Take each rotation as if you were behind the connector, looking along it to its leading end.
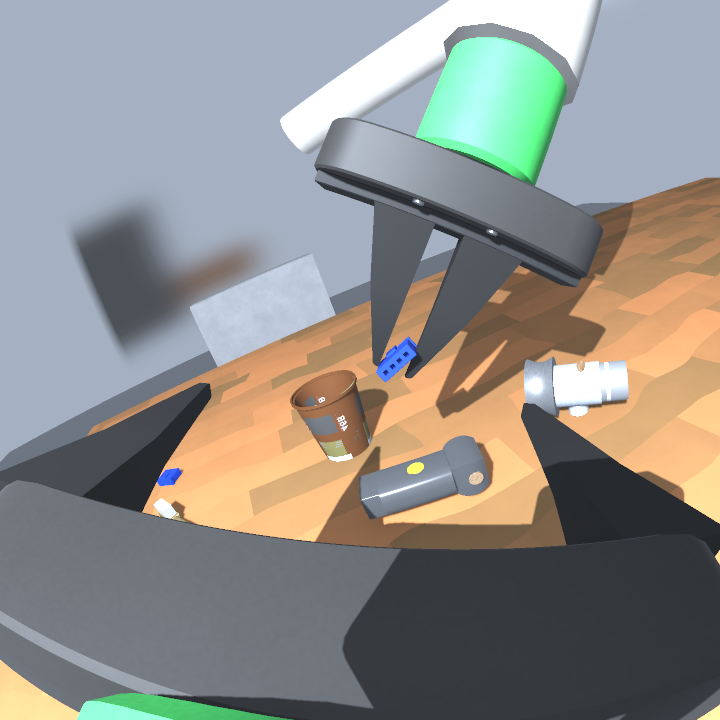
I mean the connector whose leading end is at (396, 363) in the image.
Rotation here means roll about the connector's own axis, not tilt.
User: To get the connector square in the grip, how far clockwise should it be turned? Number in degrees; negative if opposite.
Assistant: 25
